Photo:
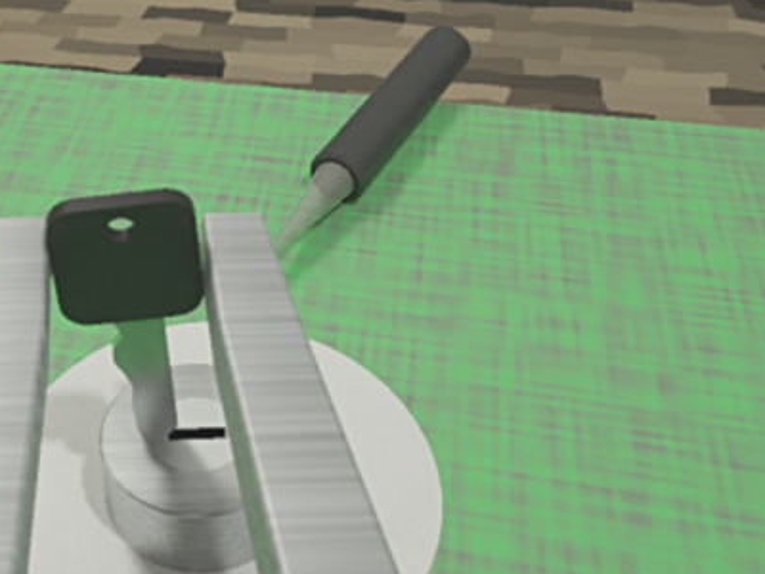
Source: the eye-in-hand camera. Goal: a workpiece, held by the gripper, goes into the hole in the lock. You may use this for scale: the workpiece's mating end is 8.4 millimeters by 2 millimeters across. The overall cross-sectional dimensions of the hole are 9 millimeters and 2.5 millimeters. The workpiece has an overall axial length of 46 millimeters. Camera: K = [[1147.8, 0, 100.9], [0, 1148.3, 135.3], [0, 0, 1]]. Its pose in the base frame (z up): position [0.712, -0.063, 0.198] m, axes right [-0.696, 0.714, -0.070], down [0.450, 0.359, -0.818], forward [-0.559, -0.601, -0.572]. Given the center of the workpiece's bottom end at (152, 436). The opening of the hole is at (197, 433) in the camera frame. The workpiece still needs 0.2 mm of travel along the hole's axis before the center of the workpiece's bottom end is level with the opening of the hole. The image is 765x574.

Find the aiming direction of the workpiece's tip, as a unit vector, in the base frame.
[-0.03, 0.05, -1.00]

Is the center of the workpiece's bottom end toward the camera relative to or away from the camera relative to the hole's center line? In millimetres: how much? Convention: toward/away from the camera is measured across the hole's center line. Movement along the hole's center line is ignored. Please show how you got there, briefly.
Tip at (152, 436), hole at (197, 433)
Gap along the axis ≈ 0.2 mm
Pushed straight in, it lands at (152, 437)
Its miss has a component of 1.9 px toward the camera
Scale that way ≈ 5.14 px/mm
Offset = 1.9 / 5.14 = 0.4 mm
Answer: toward, 0.4 mm

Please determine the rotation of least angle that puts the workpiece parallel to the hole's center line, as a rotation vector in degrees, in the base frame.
[-3, -2, 0]

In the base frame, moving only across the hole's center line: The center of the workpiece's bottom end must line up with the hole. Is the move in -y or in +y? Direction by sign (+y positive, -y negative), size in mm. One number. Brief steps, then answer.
Move right ≈ 6.8 mm, along [-0.69, 0.73, 0.00]
Move away from the camera ≈ 0.4 mm, along [-0.73, -0.69, 0.00]
y: 6.8 × 0.73 + 0.4 × -0.69 = 4.7 mm
Answer: 4.7

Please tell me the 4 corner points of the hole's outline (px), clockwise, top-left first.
(167, 428), (225, 426), (226, 439), (167, 441)

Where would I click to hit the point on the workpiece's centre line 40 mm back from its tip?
(121, 233)

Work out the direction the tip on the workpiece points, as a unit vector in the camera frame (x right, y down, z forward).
[0.13, 0.82, 0.55]

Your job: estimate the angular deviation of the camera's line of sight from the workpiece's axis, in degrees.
42°

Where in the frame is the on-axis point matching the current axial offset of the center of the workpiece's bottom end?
(196, 432)
